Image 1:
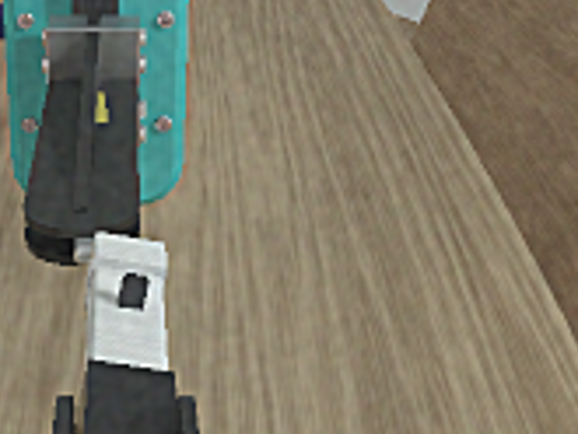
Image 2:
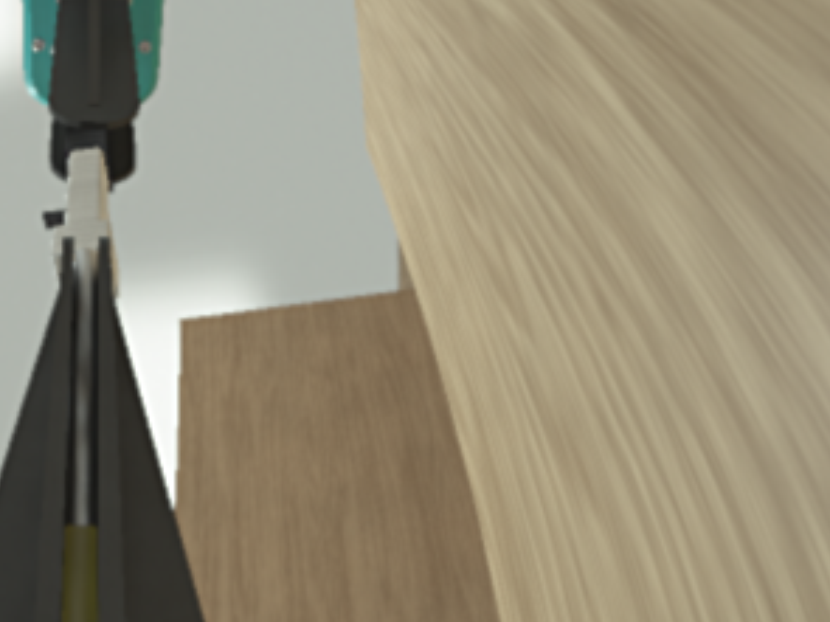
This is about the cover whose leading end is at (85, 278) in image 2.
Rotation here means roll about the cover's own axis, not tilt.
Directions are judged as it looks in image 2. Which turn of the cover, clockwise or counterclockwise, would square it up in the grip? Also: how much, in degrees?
Clockwise, 11°
